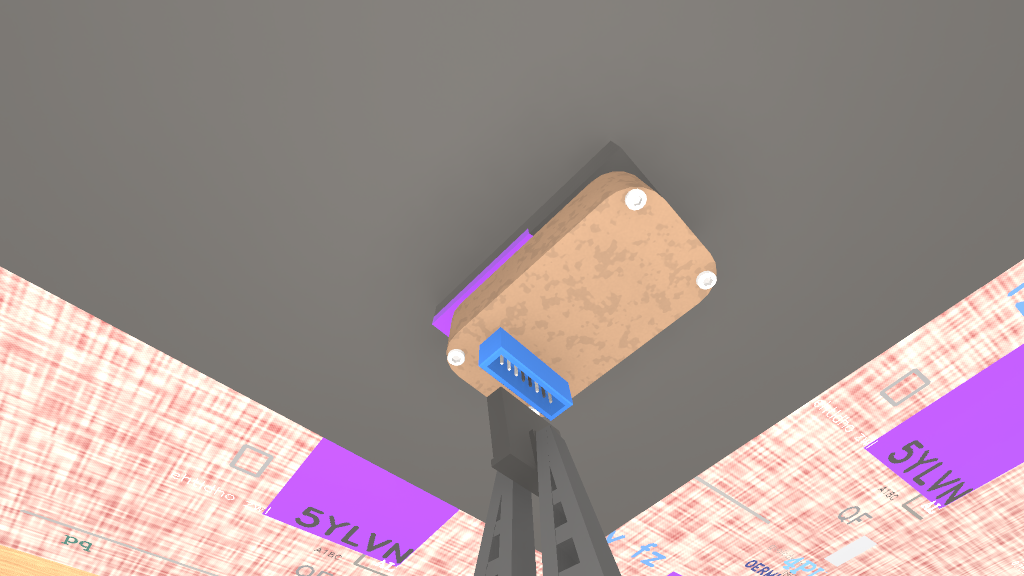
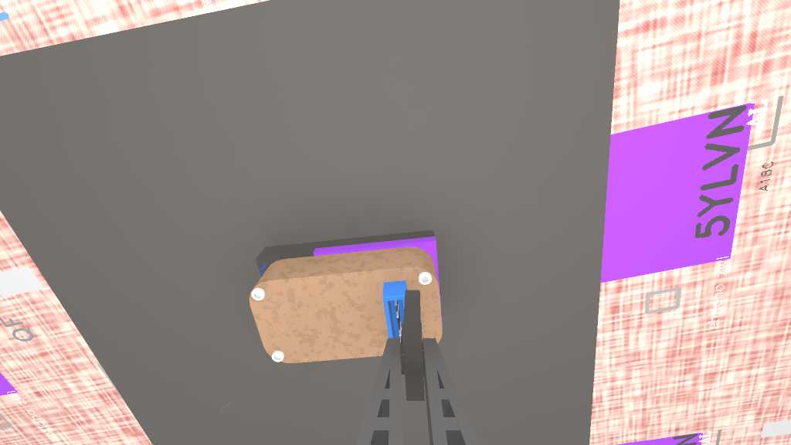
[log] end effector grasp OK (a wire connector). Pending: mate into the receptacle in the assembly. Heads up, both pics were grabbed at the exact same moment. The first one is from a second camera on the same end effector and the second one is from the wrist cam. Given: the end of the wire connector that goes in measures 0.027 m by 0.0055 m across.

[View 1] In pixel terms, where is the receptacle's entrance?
(527, 386)

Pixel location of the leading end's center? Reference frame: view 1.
(524, 414)

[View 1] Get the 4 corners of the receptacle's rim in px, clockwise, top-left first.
(486, 366), (501, 354), (565, 405), (551, 416)

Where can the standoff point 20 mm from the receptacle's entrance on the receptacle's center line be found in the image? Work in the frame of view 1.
(532, 438)

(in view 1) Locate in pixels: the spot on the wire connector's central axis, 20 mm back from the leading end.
(536, 471)

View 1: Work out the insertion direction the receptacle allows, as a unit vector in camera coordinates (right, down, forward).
[-0.04, -0.46, 0.89]

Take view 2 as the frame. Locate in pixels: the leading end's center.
(414, 321)

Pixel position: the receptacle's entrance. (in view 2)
(398, 328)

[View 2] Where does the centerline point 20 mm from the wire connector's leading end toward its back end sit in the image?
(413, 356)

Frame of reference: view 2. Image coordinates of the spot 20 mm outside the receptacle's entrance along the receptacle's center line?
(399, 367)

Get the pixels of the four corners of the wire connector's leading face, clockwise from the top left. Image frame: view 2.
(405, 289), (419, 289), (422, 350), (408, 350)

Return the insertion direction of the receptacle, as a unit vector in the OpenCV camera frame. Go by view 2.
[0.01, -0.38, 0.93]

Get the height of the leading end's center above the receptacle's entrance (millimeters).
2.6 mm

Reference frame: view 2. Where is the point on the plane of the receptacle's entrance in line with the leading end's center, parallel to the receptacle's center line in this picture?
(413, 316)

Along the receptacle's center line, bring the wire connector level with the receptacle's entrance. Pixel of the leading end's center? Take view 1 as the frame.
(523, 408)

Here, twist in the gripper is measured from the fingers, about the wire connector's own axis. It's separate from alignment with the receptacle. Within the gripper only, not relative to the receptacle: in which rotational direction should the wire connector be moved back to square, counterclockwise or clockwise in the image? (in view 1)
Clockwise

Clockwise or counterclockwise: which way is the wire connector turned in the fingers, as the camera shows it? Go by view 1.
counterclockwise

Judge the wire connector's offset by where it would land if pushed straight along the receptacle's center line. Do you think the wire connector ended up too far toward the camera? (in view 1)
No

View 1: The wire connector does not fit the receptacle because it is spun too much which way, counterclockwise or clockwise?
clockwise

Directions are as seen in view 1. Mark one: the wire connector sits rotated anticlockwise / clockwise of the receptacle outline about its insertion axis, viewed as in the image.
clockwise

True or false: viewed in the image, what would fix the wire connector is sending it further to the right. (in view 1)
True

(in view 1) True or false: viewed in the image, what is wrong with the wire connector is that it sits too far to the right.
False

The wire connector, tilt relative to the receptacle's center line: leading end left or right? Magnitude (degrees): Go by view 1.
left, 5.0°

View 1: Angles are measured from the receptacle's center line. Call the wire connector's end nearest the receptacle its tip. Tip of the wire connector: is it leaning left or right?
Left.

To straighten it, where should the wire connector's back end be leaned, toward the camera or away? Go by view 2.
It should be leaned away from the camera.

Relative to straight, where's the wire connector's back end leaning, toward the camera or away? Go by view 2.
It's leaning toward the camera.

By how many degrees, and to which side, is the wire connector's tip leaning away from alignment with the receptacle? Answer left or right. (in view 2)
2.7 degrees, right

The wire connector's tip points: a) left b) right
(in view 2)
b
